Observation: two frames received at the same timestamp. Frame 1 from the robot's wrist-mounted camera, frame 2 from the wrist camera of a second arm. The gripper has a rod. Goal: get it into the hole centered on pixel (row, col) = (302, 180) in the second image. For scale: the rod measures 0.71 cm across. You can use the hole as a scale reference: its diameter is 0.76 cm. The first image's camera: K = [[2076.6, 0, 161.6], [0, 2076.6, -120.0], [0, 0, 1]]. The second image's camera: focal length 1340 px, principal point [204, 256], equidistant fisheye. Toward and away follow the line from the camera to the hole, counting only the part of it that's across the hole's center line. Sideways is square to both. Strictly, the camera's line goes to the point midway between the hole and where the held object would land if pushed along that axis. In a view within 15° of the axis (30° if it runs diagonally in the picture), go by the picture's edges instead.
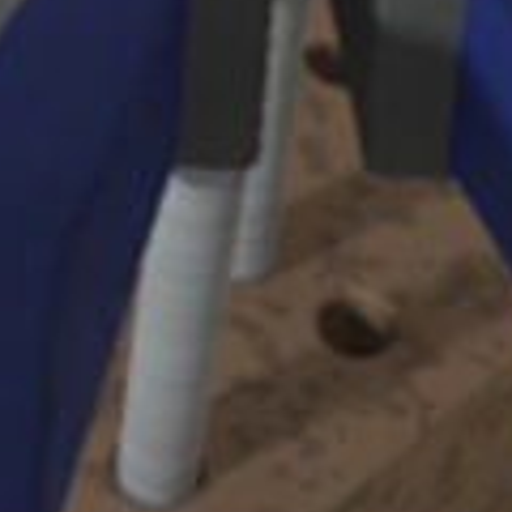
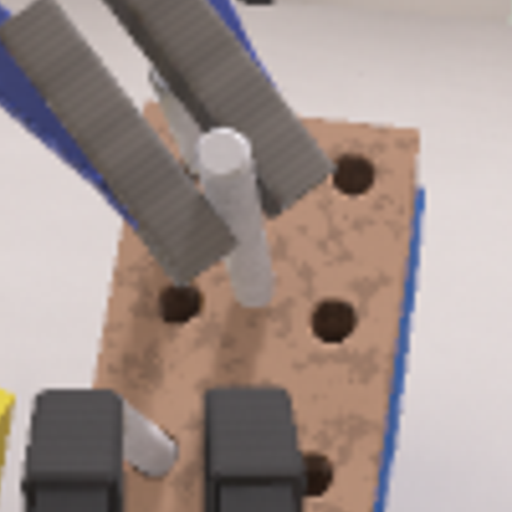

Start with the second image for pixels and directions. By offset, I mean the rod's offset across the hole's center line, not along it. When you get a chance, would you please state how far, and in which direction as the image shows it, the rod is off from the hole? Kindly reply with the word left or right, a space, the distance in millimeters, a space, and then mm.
right 12 mm
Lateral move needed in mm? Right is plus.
-12 mm
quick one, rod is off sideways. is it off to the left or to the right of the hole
to the right
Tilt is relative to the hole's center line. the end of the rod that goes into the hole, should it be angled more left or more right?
right
